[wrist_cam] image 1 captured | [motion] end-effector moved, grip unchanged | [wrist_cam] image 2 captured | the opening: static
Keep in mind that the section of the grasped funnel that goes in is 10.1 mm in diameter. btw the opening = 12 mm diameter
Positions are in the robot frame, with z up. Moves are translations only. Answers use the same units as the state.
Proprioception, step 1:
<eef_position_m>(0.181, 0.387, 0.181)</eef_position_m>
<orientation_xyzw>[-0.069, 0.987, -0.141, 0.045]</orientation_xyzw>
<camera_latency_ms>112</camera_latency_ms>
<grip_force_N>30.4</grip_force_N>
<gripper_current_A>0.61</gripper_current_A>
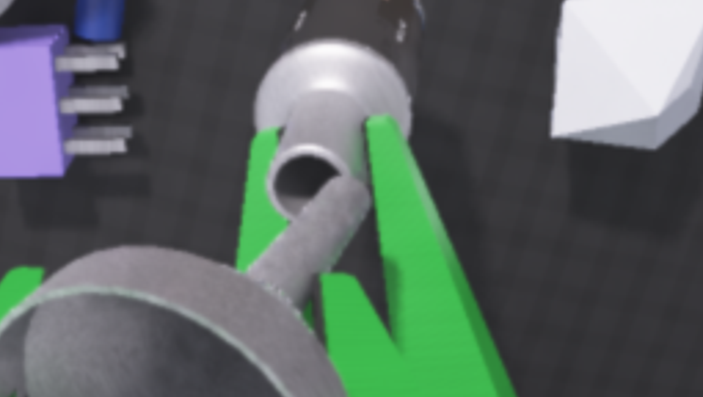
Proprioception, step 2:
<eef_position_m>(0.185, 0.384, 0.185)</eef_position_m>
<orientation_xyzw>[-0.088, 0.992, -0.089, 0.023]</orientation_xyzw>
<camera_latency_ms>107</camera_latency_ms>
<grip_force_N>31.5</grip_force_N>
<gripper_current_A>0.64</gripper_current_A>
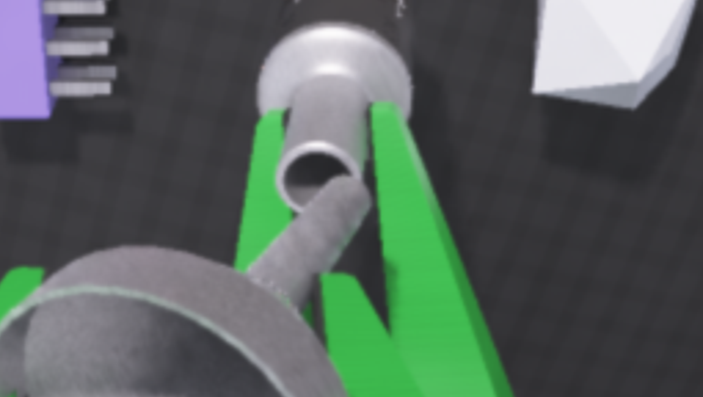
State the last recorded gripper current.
0.64 A

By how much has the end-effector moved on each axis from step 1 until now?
(0.004, -0.003, 0.004)

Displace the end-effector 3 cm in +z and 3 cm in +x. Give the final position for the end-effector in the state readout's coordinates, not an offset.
(0.215, 0.384, 0.215)
